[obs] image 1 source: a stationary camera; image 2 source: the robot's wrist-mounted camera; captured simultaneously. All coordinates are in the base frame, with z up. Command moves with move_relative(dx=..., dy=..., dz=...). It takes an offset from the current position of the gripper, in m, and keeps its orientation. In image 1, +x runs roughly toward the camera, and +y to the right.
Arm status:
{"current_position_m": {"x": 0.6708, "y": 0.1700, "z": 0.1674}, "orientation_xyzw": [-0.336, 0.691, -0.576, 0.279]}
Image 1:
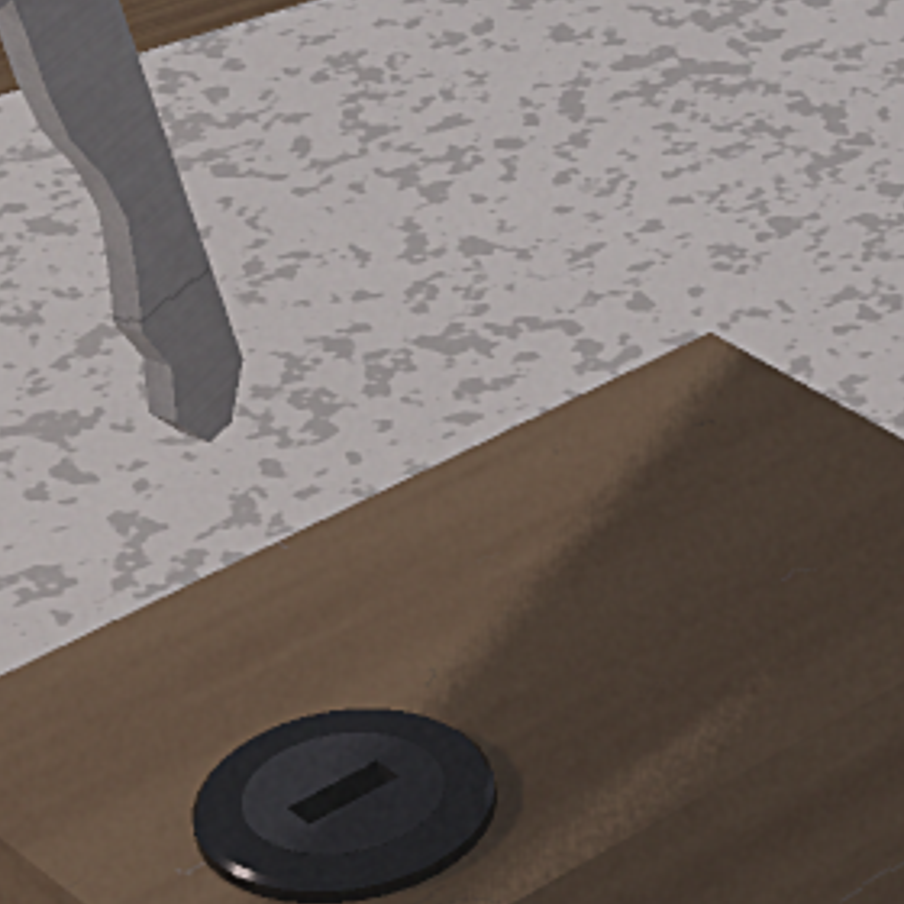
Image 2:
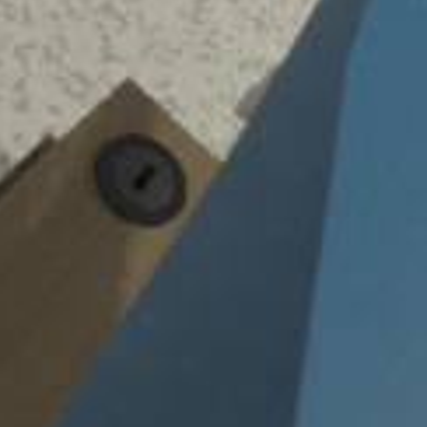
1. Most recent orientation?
[-0.336, 0.691, -0.576, 0.279]
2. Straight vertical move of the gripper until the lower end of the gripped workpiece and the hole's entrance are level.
move_relative(dx=0.0000, dy=0.0000, dz=-0.0283)
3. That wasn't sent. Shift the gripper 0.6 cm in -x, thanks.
move_relative(dx=-0.0060, dy=0.0000, dz=0.0000)
